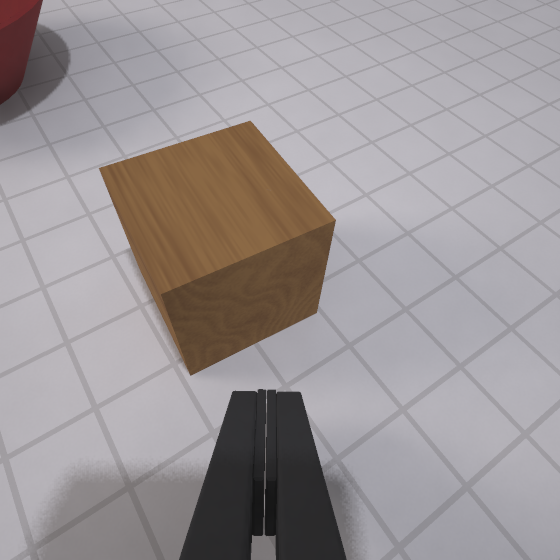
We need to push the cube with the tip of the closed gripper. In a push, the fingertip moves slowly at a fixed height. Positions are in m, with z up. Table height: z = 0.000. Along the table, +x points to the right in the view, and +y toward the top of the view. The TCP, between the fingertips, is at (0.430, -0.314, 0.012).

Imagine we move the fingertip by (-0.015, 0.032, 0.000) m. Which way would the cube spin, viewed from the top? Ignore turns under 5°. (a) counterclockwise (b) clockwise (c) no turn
b

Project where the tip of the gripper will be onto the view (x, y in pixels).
(217, 305)

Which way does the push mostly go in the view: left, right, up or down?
up
